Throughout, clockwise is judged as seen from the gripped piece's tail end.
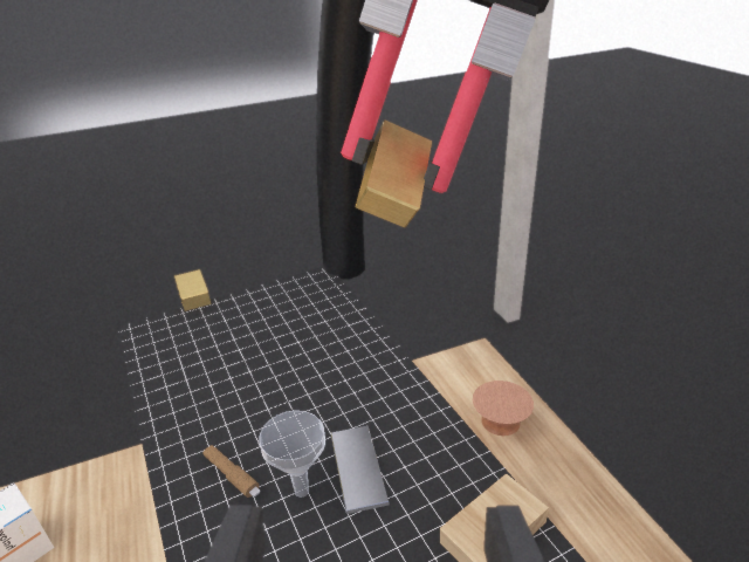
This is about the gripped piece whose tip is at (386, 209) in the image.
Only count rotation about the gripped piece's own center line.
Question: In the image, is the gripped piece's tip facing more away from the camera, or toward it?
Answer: Toward
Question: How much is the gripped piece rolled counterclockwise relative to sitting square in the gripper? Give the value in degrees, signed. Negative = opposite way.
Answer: 12
